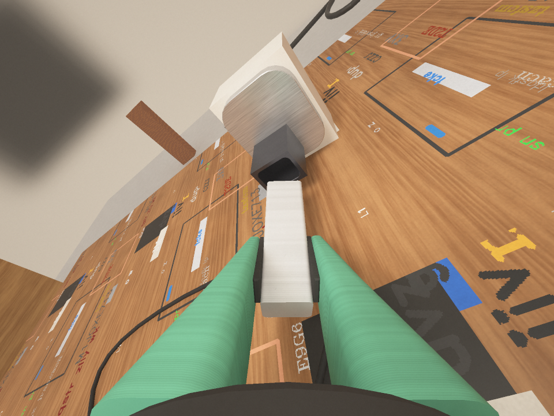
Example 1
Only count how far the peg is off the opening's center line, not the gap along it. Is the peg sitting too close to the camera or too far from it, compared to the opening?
Too far
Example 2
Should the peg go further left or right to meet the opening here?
left
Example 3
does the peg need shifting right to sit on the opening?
no
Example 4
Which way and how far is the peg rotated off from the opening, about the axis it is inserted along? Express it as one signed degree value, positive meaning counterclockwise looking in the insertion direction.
-34°
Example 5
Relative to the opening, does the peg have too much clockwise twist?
Yes.
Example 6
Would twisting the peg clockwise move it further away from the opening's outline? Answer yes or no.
Yes
